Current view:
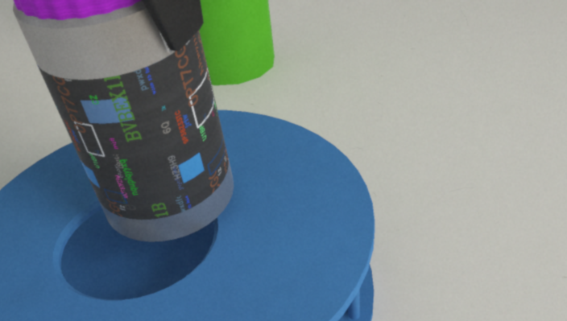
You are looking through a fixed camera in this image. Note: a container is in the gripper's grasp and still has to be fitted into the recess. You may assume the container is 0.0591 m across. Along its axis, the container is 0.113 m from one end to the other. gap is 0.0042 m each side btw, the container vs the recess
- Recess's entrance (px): [136, 236]
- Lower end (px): [170, 196]
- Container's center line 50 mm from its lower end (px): [140, 105]
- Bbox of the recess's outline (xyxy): [58, 187, 213, 296]
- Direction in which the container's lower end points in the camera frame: [0.12, 0.73, 0.68]
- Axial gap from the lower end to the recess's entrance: 3.6 mm
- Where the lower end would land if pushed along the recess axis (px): [172, 202]
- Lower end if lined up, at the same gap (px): [134, 230]
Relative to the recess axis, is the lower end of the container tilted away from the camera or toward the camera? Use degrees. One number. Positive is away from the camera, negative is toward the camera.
3
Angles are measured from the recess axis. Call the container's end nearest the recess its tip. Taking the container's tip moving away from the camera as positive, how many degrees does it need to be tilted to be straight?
-3°
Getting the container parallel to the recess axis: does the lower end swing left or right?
Left
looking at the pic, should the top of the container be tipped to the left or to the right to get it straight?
right
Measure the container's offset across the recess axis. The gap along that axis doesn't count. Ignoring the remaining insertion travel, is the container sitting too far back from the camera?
Yes.
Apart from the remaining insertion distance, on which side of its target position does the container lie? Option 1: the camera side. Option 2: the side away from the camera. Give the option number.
2
